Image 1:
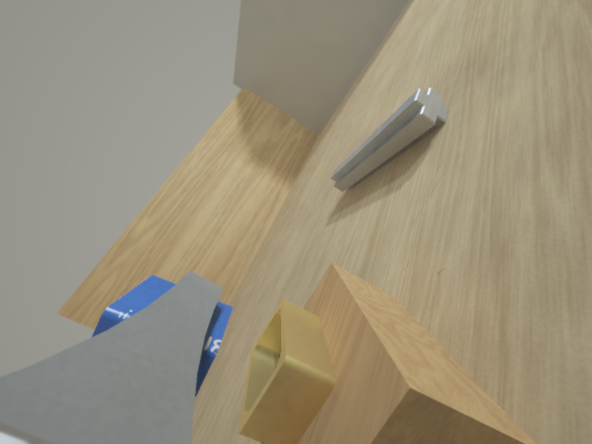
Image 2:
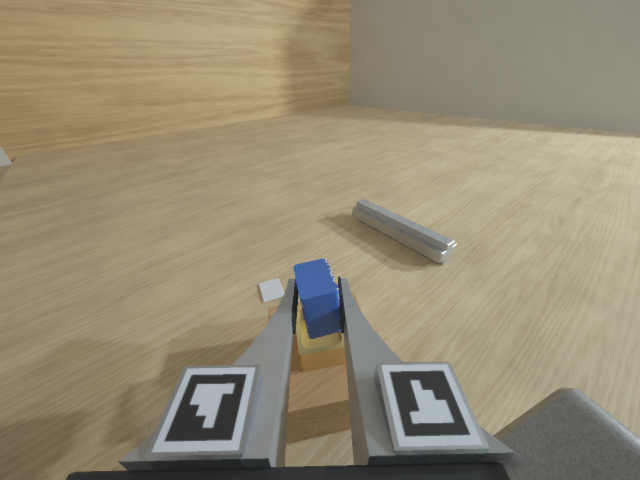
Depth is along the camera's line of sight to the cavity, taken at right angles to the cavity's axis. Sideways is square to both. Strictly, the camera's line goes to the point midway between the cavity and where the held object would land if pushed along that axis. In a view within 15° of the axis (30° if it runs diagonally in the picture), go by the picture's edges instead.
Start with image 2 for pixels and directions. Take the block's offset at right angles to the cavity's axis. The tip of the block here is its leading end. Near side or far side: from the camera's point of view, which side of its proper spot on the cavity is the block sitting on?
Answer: Near side
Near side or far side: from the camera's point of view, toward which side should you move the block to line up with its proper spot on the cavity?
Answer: Far side
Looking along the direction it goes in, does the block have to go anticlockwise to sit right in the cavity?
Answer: No
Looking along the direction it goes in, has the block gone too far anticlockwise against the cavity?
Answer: Yes
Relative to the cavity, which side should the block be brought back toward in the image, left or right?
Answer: Left
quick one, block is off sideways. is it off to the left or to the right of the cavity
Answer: to the right
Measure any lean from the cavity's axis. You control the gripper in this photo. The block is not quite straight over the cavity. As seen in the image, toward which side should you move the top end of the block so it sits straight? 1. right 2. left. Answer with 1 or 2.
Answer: 1
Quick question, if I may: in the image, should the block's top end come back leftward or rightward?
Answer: It should come back 4° rightward.
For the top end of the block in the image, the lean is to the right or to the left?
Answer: left
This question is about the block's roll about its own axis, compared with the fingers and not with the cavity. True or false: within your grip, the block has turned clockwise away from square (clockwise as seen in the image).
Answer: False
